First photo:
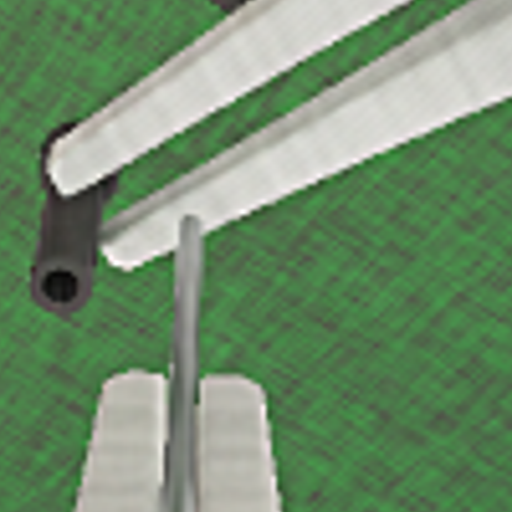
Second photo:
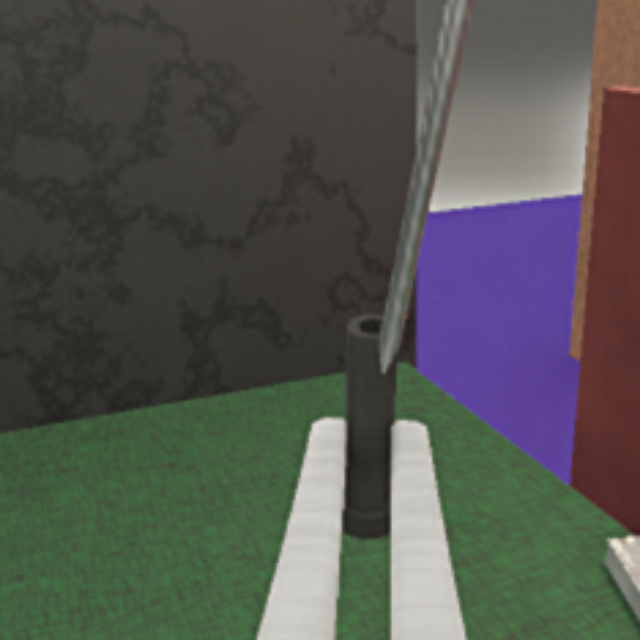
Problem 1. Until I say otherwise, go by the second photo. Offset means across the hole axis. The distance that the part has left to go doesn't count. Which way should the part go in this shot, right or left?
It should go left.
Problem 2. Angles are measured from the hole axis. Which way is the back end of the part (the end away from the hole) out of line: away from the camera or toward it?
Toward it
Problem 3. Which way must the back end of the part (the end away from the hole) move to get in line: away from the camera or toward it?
Away from the camera
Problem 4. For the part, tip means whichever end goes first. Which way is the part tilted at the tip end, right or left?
Left
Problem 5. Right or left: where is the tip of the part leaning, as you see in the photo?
left
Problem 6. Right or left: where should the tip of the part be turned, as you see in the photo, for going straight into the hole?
right
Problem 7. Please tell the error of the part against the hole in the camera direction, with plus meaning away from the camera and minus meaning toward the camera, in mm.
-16.1 mm
